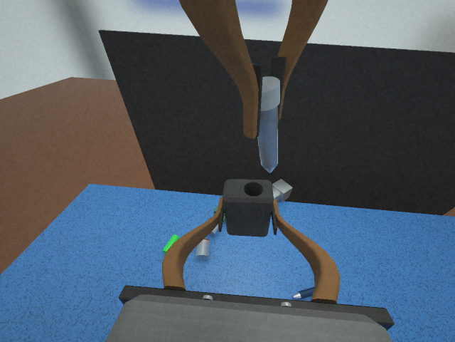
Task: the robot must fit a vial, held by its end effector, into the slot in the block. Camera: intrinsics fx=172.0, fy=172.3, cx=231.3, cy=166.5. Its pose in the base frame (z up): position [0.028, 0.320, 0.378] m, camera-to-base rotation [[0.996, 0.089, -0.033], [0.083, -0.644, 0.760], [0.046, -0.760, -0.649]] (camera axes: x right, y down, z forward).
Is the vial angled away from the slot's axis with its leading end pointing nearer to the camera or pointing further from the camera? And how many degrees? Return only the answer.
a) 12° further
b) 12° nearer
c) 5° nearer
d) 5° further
a

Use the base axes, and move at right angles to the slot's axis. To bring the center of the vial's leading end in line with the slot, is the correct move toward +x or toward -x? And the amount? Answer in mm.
12.4 mm -x

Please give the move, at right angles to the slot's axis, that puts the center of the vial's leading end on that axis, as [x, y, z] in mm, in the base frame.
[-12.4, -9.3, -1.2]

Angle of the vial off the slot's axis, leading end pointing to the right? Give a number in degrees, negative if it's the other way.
7

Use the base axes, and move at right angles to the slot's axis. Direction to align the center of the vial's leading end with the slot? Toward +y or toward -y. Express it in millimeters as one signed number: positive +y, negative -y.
-9.3

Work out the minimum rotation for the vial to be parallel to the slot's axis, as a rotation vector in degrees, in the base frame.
[-11, 9, -1]

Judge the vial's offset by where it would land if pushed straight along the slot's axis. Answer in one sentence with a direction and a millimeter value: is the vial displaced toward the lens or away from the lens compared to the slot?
It is displaced 10.6 mm away from the lens.

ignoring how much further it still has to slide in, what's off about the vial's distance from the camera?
it's too far

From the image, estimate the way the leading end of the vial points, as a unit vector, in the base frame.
[0.24, 0.20, -0.95]

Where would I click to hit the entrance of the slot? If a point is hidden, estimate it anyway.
[253, 188]

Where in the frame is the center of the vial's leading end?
[269, 171]

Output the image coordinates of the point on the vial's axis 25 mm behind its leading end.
[268, 148]

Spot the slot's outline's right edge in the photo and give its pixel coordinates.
[263, 189]

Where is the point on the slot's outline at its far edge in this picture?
[254, 182]

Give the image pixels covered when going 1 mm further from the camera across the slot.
1.0

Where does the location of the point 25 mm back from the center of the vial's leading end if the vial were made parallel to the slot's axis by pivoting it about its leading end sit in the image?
[273, 143]

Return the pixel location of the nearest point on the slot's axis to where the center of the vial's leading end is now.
[253, 179]

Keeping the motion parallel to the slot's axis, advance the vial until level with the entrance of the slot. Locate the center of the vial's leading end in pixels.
[268, 180]
